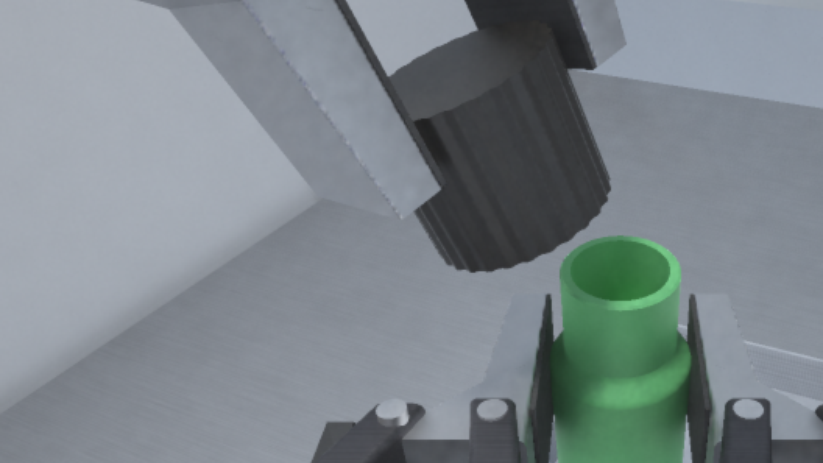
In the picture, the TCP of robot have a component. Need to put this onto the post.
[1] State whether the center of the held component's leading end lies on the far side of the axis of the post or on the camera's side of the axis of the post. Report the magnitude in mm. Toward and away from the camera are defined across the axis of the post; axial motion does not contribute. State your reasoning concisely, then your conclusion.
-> Leading end at (523,213), post at (620,269)
Gap along the axis ≈ 14.8 mm
Pushed straight on, it lands at (531,290)
Its miss has a component of 17.3 px towards the camera
Scale that way ≈ 3.7 px/mm
Offset = 17.3 / 3.7 = 4.7 mm
Final answer: 4.7 mm to the camera's side
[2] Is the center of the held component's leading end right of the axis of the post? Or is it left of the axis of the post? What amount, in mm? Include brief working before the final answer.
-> Leading end at (523,213), post at (620,269)
Gap along the axis ≈ 14.8 mm
Pushed straight on, it lands at (531,290)
Its miss has a component of 89.6 px left
Scale that way ≈ 6.03 px/mm
Offset = 89.6 / 6.03 = 14.9 mm
Final answer: 14.9 mm left
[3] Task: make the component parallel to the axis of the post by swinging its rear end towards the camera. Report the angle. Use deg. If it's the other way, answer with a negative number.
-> 3
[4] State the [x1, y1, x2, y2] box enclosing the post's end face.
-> [561, 235, 678, 306]
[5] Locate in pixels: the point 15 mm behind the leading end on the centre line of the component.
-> (479,123)
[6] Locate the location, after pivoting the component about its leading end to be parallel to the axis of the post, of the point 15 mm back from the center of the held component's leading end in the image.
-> (514,119)
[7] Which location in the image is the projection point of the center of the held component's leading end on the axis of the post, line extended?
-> (620,192)
